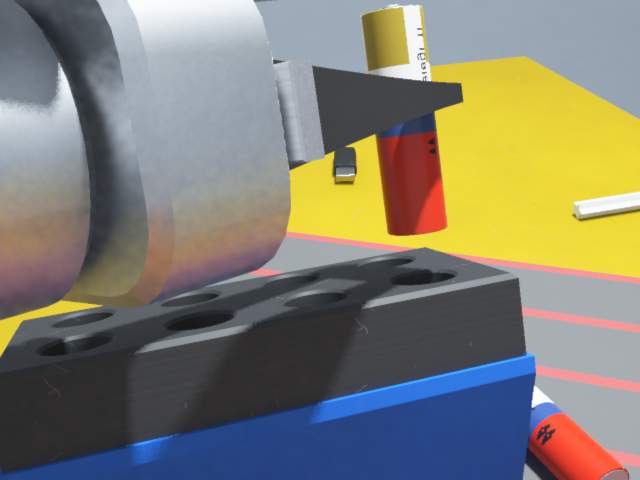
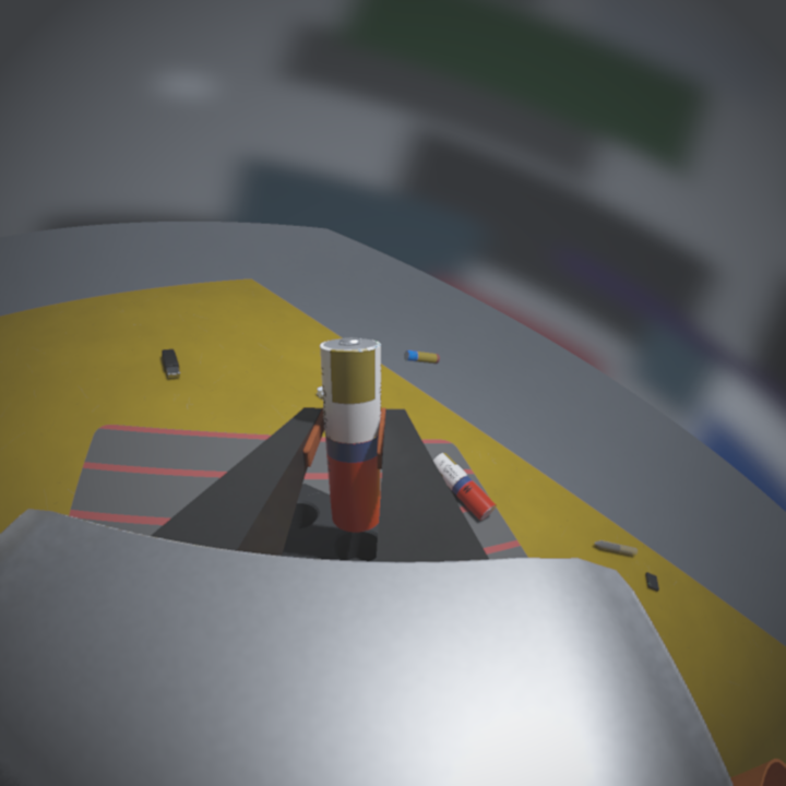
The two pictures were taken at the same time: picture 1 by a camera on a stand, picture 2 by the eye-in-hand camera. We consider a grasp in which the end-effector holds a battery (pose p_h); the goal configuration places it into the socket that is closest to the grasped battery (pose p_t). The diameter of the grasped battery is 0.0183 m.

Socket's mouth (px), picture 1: (423, 276)
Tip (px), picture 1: (417, 230)
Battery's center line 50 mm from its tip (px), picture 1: (397, 63)
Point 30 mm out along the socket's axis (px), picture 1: (411, 179)
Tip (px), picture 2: (356, 517)
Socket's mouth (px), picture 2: (357, 545)
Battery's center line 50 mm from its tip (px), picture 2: (351, 390)
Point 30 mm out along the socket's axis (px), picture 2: (354, 482)
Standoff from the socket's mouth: 14 mm
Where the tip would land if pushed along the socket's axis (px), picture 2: (357, 544)
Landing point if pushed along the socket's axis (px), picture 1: (423, 276)
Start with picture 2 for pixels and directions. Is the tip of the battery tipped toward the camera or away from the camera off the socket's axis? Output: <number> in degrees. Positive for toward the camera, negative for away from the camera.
0
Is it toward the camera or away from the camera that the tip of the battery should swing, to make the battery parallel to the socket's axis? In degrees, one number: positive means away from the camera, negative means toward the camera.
0
